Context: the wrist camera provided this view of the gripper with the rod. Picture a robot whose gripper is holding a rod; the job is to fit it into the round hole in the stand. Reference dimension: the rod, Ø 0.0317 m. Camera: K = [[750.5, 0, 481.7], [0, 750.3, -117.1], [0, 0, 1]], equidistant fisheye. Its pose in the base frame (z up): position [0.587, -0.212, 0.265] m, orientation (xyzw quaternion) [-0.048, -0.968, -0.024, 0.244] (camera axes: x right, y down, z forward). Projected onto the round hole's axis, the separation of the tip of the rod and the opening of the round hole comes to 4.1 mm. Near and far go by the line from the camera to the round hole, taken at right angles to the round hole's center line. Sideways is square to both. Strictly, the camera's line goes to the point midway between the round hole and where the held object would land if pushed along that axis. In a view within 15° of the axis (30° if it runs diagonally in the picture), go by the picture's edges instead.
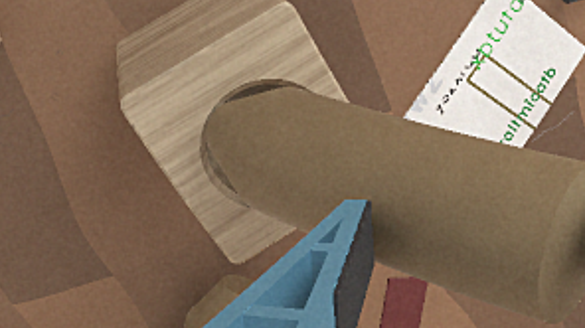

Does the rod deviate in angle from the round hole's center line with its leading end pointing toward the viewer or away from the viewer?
toward
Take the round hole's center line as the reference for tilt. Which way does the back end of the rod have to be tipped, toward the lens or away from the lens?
Toward the lens
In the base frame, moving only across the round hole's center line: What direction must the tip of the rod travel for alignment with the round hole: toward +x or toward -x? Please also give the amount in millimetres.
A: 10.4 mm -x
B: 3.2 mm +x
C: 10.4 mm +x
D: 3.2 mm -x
A
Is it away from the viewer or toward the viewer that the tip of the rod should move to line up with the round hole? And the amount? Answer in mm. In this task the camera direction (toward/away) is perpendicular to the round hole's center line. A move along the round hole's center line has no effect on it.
away, 11.0 mm
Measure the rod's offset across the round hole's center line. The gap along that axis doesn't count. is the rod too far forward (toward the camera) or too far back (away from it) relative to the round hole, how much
too far forward, 11.0 mm
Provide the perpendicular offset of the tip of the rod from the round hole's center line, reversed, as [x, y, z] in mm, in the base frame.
[-10.4, 8.1, 0.0]
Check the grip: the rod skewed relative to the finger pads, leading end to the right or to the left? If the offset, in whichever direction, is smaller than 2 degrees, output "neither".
left
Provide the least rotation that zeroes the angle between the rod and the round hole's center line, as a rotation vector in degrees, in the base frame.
[5, 30, 0]
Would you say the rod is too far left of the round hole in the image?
Yes
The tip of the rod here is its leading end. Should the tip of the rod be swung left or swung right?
It should be swung right.
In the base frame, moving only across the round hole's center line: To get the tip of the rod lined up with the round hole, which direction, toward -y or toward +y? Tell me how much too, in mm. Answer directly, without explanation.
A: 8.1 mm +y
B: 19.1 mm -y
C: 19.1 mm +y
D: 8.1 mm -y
A
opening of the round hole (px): (269, 145)
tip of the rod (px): (229, 130)
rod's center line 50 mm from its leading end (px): (382, 186)
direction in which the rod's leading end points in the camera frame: [-0.86, -0.04, 0.52]
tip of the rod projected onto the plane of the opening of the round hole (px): (226, 125)
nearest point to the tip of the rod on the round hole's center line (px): (273, 151)
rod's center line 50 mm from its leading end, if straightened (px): (273, 212)
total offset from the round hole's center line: 13.2 mm
